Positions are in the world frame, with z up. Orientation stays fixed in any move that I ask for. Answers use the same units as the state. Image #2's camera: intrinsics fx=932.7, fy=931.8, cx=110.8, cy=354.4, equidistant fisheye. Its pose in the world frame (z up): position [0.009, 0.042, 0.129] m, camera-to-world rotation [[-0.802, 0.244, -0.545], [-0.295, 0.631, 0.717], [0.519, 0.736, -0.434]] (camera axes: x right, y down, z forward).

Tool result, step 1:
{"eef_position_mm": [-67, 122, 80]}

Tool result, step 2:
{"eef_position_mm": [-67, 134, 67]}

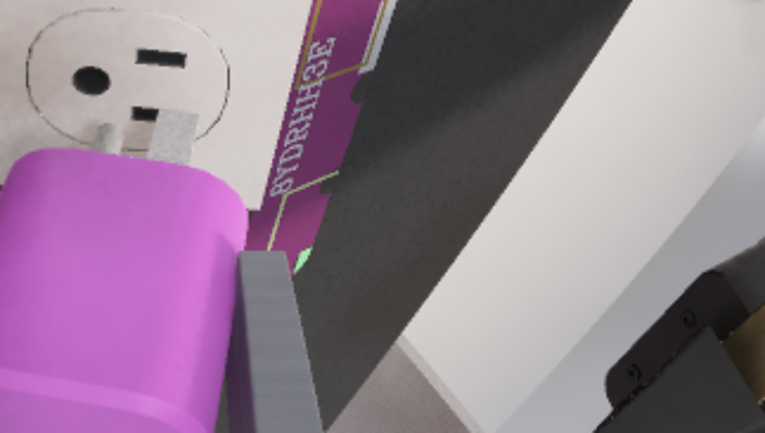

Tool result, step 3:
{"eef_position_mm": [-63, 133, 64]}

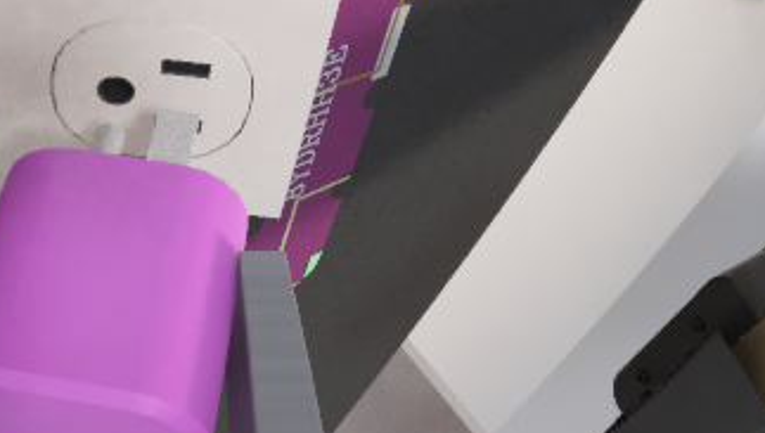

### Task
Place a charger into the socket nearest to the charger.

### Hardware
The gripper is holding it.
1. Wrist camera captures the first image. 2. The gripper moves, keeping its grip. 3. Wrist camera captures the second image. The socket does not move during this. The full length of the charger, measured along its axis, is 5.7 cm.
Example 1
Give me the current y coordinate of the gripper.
133 mm
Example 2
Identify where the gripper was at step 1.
[-67, 122, 80]
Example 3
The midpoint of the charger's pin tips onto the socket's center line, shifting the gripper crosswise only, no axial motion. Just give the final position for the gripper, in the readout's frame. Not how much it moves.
[-62, 131, 64]
